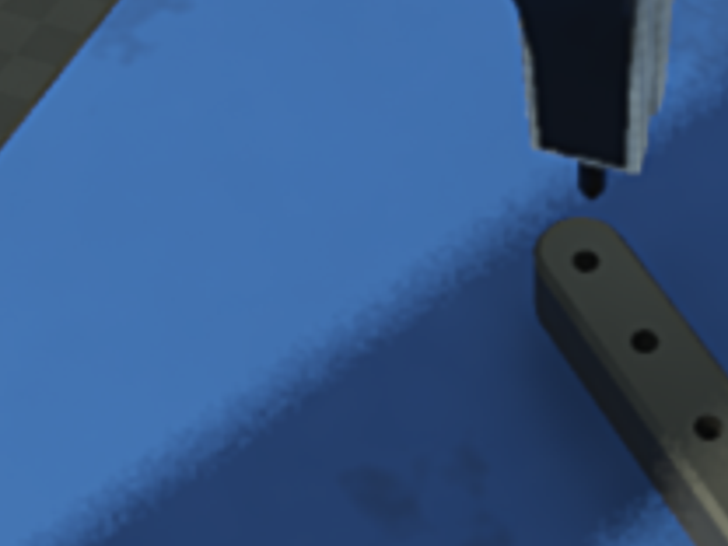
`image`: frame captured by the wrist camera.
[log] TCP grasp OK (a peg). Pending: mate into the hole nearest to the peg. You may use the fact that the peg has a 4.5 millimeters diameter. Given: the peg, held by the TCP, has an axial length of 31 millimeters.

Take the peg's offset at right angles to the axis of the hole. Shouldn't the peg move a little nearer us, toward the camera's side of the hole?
No
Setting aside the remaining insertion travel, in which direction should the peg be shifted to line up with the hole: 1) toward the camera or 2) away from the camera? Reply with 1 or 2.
2
